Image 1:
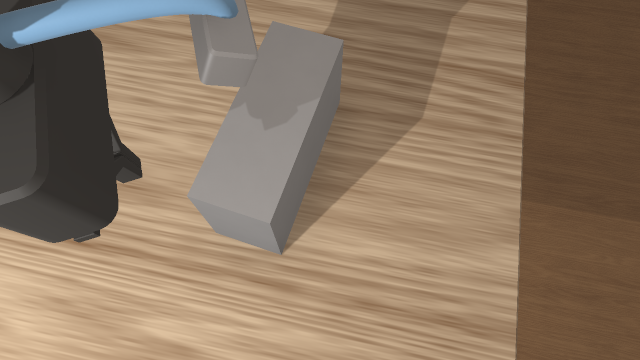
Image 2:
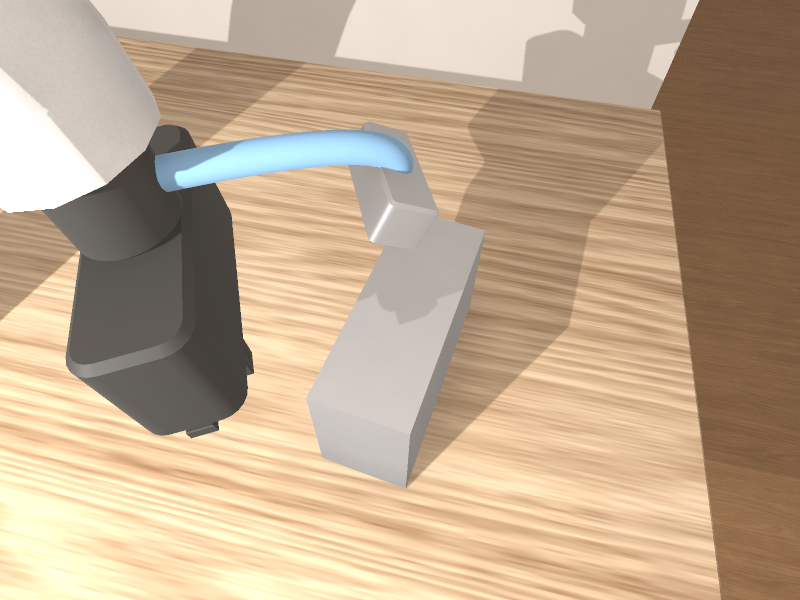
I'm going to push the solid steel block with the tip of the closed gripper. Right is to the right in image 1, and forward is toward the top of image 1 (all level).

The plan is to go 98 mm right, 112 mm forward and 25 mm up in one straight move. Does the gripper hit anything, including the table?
No
